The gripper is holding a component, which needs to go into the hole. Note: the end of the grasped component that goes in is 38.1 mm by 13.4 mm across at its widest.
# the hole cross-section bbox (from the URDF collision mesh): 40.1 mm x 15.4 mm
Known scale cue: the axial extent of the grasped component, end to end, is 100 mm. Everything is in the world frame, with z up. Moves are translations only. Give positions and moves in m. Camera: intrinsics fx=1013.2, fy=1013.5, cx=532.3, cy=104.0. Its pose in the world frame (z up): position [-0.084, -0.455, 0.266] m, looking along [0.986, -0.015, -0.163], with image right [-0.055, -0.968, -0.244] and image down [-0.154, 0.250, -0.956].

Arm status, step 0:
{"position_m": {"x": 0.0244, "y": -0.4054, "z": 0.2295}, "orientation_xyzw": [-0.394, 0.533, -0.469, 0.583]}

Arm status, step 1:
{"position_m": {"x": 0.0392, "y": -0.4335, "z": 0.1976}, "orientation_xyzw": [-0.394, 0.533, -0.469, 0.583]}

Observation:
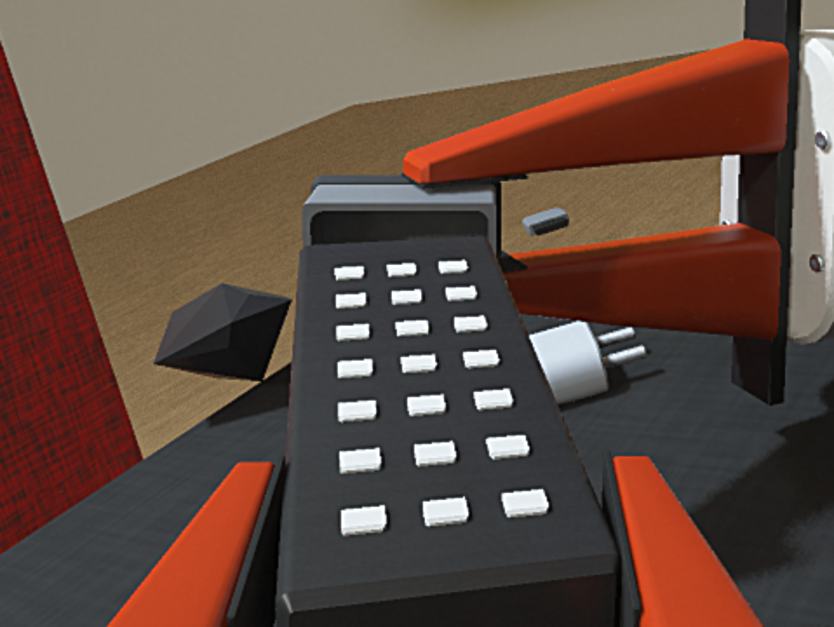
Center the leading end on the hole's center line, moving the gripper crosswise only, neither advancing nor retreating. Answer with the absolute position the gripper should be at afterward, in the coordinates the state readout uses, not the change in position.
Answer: {"x": 0.0392, "y": -0.4319, "z": 0.1964}
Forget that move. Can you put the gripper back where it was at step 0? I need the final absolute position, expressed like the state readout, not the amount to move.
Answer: {"x": 0.0244, "y": -0.4054, "z": 0.2295}
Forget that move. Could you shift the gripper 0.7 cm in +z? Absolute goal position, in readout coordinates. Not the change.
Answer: {"x": 0.0392, "y": -0.4335, "z": 0.2046}
